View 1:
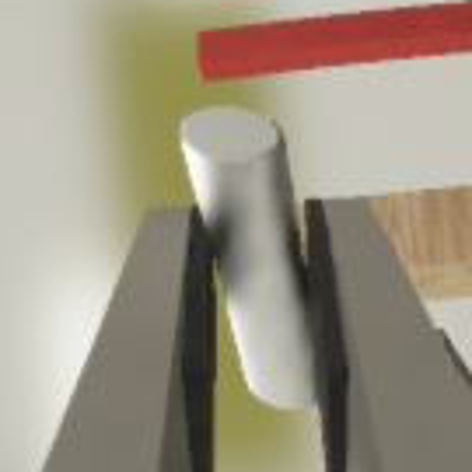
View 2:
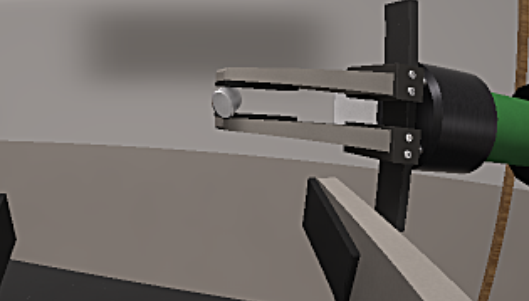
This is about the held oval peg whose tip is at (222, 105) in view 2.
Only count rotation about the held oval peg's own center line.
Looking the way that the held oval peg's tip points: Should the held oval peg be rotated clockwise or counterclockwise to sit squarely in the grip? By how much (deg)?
Counterclockwise, 26°
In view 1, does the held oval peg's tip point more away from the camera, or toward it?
Away
